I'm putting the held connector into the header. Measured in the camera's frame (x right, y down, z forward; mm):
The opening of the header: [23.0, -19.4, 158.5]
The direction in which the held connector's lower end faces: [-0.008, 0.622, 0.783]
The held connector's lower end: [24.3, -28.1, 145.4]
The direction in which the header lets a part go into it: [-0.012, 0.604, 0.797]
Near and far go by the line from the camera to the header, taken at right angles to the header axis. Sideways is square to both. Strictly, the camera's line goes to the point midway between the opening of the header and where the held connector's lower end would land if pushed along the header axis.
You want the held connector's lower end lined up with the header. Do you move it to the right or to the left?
left
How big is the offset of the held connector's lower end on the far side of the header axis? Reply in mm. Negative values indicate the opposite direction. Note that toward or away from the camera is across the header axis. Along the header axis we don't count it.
-1
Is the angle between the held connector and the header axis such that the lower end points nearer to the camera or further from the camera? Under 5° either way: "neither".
neither
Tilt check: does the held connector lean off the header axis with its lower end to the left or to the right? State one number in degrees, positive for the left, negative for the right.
-1
